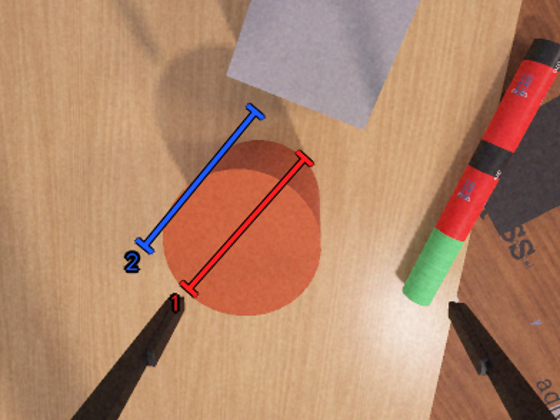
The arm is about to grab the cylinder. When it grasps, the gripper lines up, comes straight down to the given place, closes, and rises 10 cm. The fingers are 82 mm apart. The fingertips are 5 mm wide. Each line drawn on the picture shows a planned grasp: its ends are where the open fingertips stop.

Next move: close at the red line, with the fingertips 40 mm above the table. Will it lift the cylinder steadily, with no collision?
Yes.
